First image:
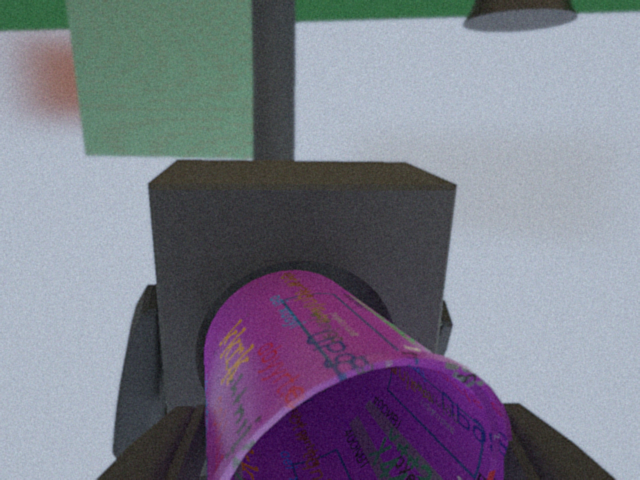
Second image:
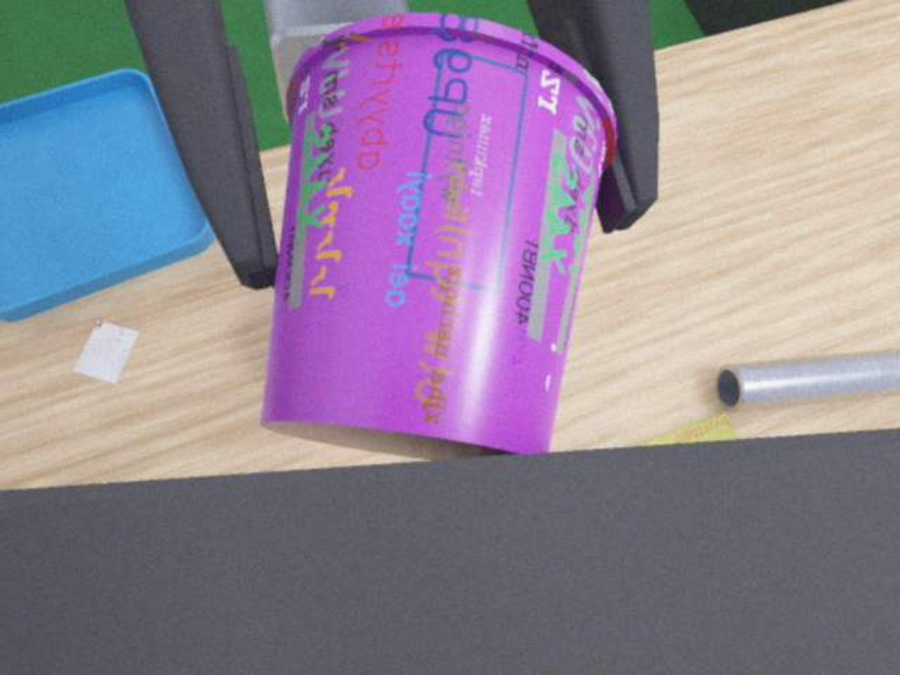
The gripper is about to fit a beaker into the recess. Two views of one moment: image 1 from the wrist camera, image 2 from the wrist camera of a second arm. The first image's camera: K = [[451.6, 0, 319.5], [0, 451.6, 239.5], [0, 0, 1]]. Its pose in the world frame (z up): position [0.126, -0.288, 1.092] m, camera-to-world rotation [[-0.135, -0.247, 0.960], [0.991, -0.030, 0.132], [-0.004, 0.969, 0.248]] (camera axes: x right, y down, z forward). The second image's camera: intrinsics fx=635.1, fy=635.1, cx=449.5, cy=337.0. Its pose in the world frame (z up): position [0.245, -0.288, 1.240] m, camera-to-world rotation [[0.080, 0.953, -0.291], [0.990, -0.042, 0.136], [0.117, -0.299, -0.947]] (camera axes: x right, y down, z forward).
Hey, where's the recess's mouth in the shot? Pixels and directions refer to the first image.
(298, 354)
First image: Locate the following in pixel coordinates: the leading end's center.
(285, 344)
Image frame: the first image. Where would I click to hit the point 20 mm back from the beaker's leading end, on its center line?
(309, 390)
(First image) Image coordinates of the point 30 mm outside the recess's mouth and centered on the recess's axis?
(311, 432)
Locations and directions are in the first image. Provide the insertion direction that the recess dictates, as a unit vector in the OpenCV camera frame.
[-0.13, -0.30, 0.94]
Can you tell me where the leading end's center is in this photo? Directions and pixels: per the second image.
(404, 447)
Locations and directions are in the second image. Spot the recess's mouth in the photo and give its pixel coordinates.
(435, 474)
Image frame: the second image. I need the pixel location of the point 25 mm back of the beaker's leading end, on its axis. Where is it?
(428, 285)
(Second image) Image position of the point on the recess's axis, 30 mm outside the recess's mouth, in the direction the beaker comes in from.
(421, 264)
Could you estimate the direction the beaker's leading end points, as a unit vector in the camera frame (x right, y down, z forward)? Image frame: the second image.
[-0.13, 0.96, -0.26]
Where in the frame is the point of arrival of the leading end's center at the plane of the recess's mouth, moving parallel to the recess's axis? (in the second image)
(406, 477)
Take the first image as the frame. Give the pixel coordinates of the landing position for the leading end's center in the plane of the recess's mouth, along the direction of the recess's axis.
(284, 336)
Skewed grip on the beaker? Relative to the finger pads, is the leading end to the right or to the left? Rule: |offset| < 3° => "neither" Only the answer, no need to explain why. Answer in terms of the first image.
left
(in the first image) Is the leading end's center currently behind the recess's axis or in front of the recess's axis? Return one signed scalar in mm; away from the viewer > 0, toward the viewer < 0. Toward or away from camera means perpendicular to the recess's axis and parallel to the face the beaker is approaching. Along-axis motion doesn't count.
-6
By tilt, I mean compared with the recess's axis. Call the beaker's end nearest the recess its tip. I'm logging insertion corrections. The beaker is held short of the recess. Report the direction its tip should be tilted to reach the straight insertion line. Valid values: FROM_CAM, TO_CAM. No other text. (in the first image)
FROM_CAM
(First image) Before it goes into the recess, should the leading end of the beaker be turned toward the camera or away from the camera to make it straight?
away
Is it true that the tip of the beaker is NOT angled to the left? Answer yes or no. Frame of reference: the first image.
no
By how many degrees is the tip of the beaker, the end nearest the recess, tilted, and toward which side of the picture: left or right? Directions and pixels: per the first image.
12° to the left
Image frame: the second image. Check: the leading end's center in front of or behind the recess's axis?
behind
